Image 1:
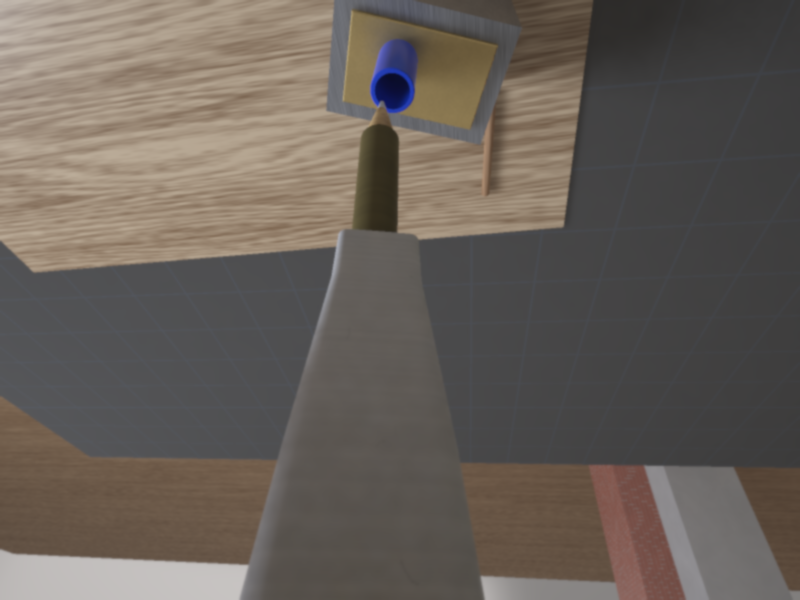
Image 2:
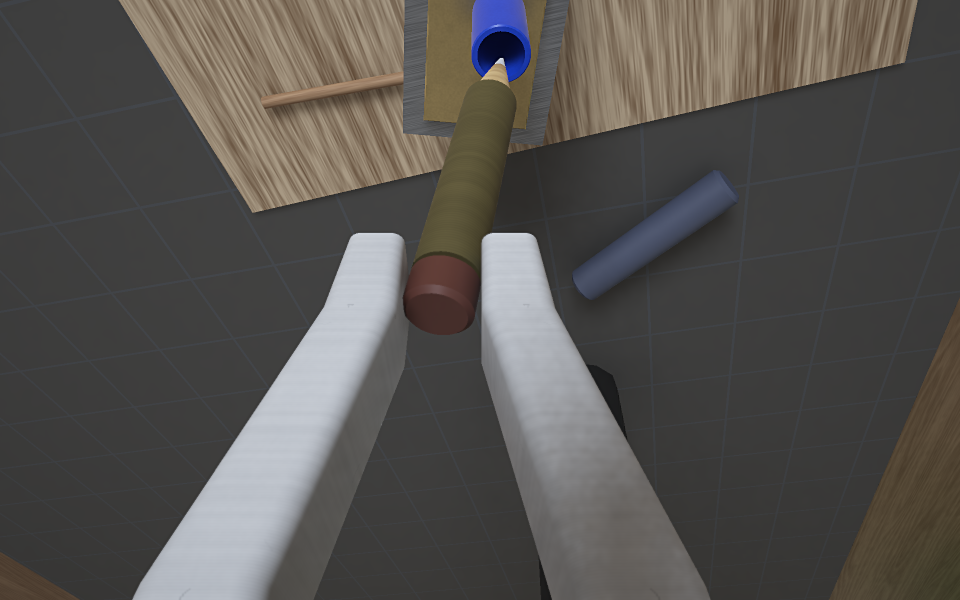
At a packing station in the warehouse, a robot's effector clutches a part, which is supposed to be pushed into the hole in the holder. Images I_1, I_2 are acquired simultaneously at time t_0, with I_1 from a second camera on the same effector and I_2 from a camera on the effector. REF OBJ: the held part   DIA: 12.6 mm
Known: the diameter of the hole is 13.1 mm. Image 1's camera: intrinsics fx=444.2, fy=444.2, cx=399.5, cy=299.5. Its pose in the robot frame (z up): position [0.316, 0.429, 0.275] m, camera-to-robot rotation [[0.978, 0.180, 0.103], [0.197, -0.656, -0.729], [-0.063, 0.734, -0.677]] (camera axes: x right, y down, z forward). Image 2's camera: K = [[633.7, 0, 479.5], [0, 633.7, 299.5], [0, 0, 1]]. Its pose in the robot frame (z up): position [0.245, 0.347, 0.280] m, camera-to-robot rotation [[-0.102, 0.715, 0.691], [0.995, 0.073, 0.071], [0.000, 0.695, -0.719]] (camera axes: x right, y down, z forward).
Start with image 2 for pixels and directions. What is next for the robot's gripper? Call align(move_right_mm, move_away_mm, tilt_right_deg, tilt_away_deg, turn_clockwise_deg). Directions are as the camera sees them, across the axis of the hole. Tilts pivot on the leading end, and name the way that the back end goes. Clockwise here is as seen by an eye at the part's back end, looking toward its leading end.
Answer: align(0.0, 2.9, 9, -3, 0)
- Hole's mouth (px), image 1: [392, 91]
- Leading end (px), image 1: [382, 102]
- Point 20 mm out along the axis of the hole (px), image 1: [388, 116]
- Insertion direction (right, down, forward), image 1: [0.06, -0.73, 0.68]
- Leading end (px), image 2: [501, 60]
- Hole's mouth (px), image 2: [501, 55]
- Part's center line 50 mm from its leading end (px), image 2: [471, 176]
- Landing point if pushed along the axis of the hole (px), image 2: [500, 44]
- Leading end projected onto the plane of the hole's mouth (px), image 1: [384, 91]
